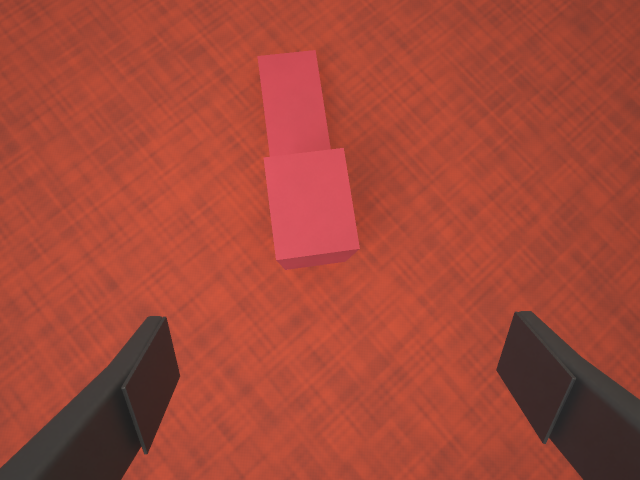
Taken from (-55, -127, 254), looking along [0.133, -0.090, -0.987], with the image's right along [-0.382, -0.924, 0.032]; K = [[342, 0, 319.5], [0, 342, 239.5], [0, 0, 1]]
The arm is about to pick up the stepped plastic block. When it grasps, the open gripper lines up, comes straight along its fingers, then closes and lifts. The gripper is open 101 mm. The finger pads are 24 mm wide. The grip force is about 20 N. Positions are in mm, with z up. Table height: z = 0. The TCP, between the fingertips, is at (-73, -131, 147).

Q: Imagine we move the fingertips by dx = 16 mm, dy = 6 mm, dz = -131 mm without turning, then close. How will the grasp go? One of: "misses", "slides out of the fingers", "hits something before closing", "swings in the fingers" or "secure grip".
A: misses
